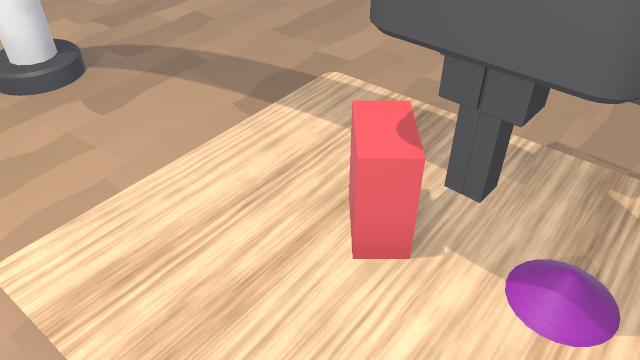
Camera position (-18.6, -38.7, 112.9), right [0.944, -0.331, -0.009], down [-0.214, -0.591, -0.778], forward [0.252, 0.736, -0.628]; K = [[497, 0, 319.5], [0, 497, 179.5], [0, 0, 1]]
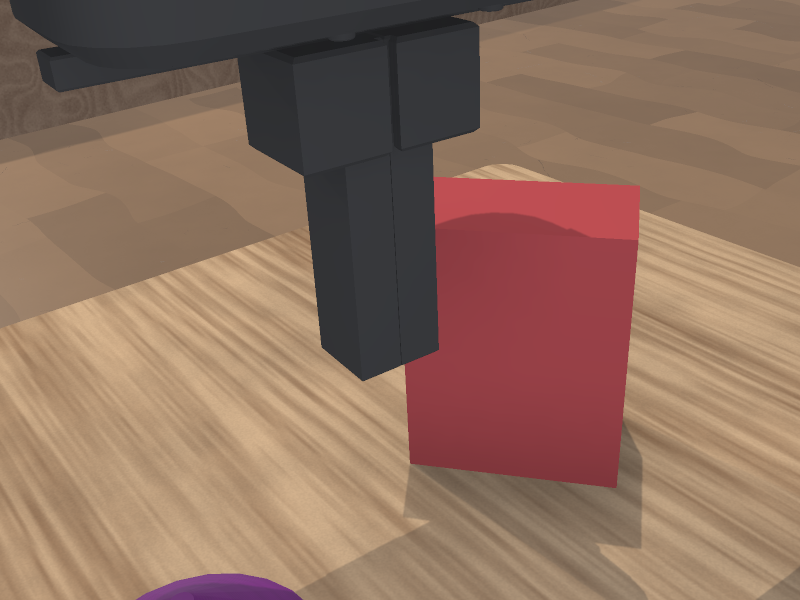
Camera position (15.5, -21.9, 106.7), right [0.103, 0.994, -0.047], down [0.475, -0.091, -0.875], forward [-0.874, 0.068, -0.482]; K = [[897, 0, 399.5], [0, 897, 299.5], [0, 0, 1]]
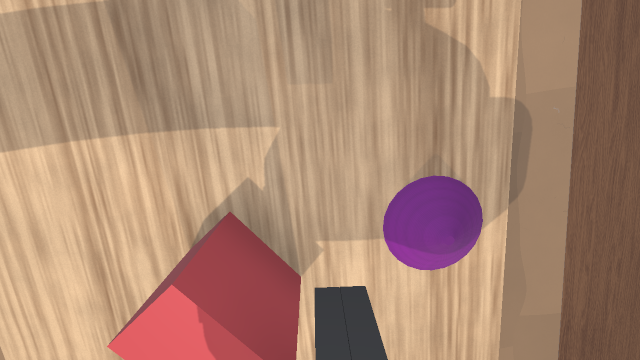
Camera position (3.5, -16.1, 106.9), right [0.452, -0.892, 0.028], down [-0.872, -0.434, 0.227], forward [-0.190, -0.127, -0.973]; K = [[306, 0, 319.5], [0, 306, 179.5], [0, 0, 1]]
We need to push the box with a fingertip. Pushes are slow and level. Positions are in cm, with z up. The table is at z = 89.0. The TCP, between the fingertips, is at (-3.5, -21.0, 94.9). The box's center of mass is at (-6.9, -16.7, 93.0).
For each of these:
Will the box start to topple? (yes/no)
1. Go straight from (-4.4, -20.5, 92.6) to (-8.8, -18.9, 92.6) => no
